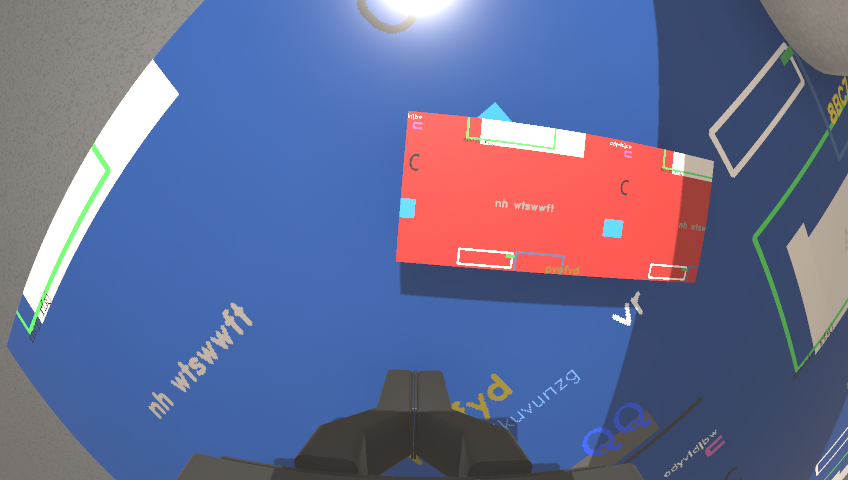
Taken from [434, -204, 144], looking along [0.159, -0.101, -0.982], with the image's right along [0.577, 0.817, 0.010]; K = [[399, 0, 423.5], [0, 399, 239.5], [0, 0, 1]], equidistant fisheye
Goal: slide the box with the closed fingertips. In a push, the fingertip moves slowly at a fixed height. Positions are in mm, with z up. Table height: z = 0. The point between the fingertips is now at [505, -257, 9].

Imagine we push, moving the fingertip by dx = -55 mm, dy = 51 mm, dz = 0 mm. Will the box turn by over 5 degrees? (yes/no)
yes

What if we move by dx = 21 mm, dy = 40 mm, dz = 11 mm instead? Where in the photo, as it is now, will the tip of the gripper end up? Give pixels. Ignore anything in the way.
[532, 393]
